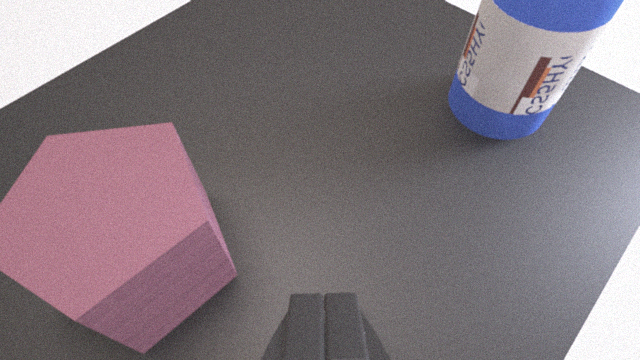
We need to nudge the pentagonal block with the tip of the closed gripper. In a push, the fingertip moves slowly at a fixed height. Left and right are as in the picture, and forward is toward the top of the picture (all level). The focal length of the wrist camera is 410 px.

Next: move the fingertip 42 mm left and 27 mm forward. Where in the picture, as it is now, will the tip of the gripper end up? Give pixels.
(196, 224)

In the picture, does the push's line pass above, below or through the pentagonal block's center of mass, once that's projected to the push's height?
Above it

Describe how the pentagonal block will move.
It slides, and turns counterclockwise by about 25° (seen from above).
